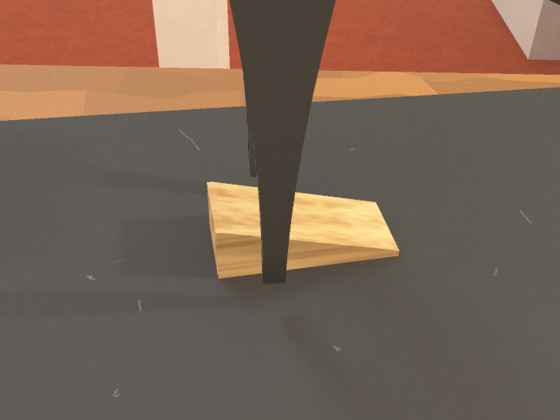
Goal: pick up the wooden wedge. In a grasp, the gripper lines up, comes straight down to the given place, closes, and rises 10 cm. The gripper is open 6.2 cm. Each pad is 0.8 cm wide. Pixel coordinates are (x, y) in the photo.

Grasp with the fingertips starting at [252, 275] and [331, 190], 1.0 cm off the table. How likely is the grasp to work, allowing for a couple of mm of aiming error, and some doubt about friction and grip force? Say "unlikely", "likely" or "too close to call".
unlikely
